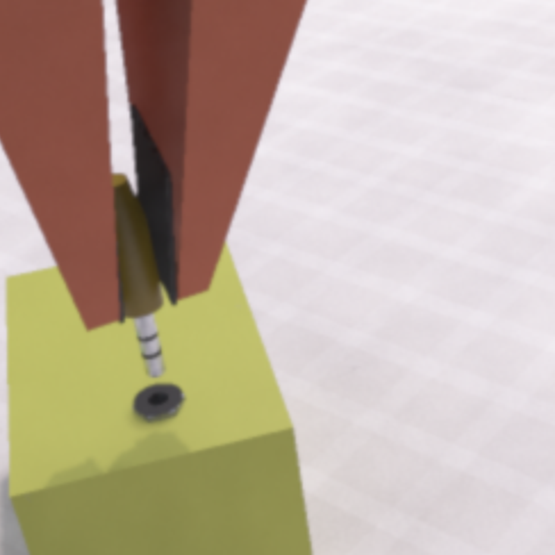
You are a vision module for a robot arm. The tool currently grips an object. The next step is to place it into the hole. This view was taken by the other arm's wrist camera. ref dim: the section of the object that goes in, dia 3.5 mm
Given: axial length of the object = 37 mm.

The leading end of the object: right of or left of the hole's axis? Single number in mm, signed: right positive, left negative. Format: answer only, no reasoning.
0.7
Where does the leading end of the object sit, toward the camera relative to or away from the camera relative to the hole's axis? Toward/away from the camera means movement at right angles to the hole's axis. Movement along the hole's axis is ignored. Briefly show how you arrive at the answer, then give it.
Leading end at [156, 373], hole at [158, 398]
Gap along the axis ≈ 8.9 mm
Pushed straight in, it lands at [165, 413]
Its miss has a component of 15.6 px toward the camera
Scale that way ≈ 3.48 px/mm
Offset = 15.6 / 3.48 = 4.5 mm
So: Toward
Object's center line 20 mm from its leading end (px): [133, 273]
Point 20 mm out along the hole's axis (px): [137, 307]
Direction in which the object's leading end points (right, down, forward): [0.11, 0.85, 0.51]
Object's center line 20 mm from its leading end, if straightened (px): [134, 275]
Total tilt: 2 degrees
